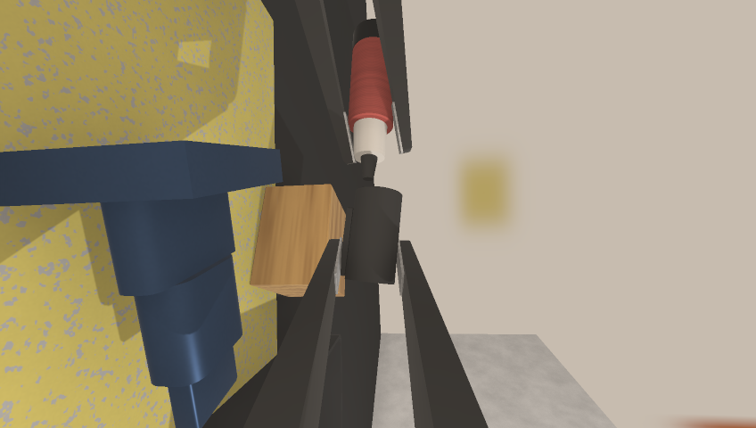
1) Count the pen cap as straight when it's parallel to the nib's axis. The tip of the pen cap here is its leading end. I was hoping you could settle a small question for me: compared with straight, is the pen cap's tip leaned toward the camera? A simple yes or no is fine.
Yes

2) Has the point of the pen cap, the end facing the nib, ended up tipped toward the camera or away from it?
Toward the camera

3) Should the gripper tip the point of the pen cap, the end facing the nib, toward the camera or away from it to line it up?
Away from it

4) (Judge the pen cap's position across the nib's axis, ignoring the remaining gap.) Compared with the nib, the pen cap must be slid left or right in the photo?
Left

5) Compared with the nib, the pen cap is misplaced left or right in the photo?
Right

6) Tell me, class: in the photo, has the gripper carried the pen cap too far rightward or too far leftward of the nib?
It has carried it too far rightward.

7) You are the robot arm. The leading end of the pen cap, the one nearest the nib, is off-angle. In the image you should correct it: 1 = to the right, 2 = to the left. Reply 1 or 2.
2

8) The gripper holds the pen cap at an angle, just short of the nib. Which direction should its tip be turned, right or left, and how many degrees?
Left, 4 degrees

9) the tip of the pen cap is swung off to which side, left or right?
right

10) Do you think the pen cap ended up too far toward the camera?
Yes

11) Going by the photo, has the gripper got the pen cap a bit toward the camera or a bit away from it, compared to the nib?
A bit toward the camera, 3.7 mm.
